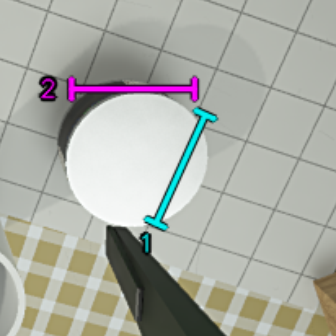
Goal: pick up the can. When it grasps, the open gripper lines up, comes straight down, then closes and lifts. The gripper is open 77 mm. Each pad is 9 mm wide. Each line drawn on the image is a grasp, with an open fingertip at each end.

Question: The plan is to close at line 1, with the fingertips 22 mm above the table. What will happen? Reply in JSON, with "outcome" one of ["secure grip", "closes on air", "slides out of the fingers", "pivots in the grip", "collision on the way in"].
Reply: {"outcome": "slides out of the fingers"}
